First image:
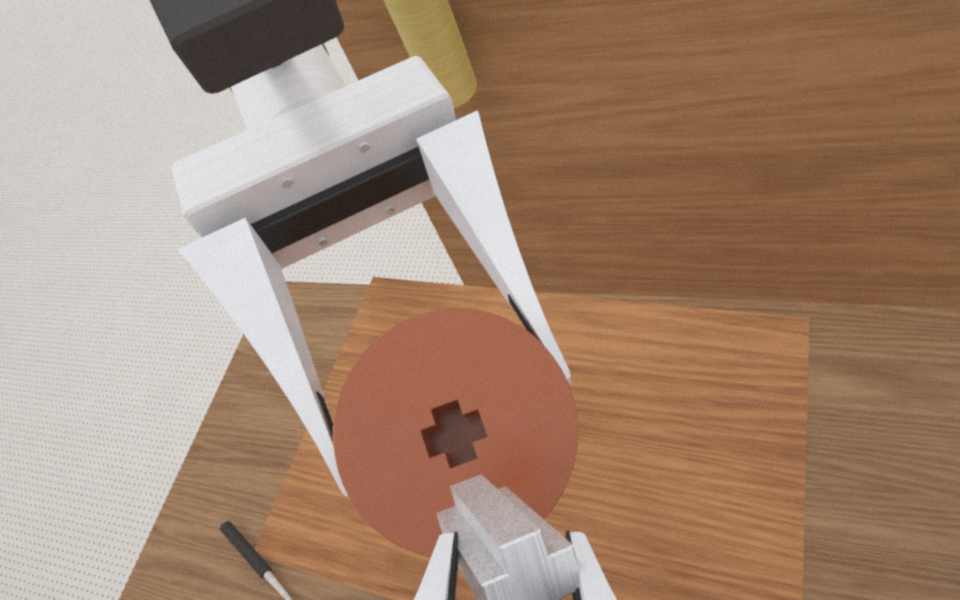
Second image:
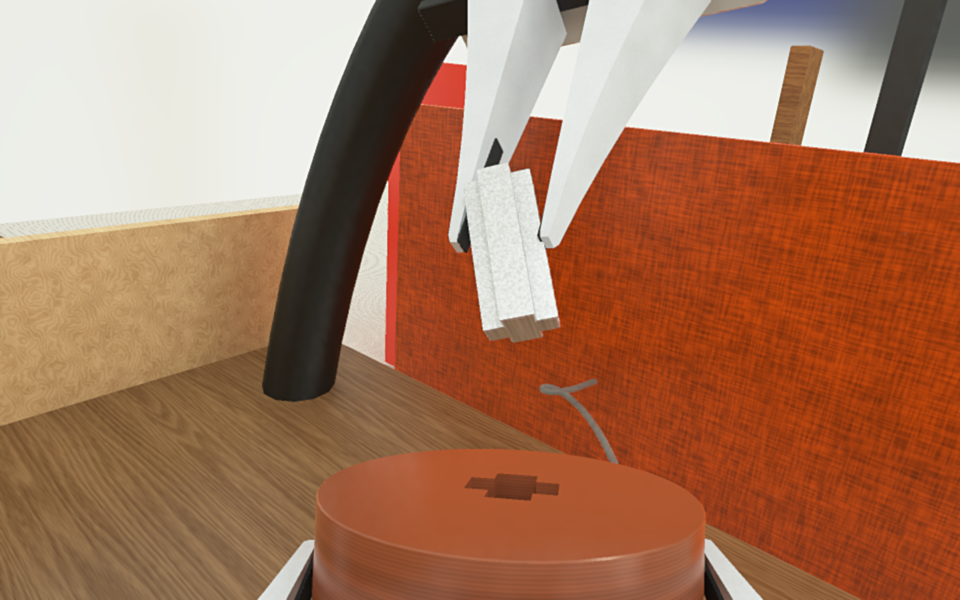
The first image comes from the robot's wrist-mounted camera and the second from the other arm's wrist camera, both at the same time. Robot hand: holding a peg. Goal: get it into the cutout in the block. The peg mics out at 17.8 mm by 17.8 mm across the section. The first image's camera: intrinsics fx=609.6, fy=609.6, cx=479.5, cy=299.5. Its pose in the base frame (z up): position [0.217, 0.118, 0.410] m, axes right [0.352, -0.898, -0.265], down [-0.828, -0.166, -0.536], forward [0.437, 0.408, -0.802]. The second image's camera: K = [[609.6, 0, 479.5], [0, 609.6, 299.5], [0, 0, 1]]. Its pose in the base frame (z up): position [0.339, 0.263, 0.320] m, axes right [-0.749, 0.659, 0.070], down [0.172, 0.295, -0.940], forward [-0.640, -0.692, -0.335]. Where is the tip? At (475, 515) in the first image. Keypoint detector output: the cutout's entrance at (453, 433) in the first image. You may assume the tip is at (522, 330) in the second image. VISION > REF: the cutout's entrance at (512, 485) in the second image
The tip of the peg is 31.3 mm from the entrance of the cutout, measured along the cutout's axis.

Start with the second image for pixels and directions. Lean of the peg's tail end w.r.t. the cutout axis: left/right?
left

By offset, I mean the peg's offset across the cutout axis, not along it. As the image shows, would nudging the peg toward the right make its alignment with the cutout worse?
Yes

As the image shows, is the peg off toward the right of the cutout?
Yes

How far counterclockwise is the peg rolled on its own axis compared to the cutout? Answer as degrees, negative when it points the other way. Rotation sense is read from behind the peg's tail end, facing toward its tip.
-1

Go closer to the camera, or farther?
Closer.

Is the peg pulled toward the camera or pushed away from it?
pushed

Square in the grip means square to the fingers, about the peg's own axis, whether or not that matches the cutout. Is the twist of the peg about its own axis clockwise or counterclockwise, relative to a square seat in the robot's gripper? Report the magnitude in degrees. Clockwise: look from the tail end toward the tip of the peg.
counterclockwise, 15 degrees

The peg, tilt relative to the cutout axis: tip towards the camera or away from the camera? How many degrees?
towards, 20 degrees

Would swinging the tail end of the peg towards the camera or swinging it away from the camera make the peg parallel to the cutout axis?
towards

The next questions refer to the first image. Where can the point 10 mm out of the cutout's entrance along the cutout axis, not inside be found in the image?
(450, 431)

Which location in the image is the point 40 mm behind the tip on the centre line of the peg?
(531, 583)

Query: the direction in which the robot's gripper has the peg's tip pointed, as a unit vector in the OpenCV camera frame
[-0.25, 0.04, 0.97]

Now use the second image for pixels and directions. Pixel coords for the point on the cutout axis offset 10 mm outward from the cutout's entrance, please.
(514, 436)

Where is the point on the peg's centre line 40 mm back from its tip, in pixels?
(499, 188)

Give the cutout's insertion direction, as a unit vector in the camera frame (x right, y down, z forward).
[-0.03, 1.00, -0.03]

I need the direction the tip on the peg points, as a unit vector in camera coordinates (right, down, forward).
[0.13, 0.92, -0.37]

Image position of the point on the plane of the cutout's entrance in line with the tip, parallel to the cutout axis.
(518, 460)

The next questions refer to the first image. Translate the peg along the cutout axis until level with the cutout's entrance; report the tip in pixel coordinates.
(482, 507)

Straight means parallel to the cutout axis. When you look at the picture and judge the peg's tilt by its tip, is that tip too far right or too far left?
The tip is too far left.

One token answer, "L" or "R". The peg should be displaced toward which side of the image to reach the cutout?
L
